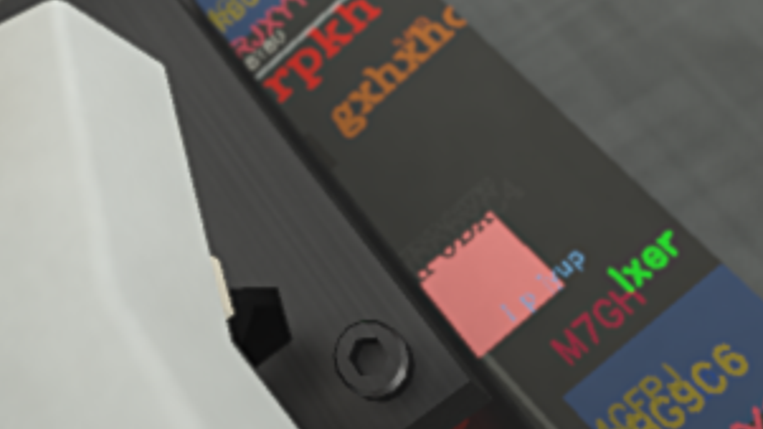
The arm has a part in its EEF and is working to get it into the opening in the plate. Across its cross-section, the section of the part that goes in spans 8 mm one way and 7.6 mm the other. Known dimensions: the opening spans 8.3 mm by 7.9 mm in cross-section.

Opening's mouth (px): (251, 324)
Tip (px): (196, 300)
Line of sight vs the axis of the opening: 30°
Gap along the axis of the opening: 10.3 mm
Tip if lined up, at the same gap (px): (199, 288)
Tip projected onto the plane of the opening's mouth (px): (248, 336)
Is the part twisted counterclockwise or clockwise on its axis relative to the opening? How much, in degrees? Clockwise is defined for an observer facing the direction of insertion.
0°
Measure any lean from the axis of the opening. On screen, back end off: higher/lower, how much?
Lower, 6°
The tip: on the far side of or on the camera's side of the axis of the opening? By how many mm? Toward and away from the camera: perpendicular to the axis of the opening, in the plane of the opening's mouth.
Camera's side, 0.3 mm
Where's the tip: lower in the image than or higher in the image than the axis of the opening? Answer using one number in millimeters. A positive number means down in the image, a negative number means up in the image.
1.1
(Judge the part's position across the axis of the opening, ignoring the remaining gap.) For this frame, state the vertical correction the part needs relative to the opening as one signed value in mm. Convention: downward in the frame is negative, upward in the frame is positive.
+1.1 mm
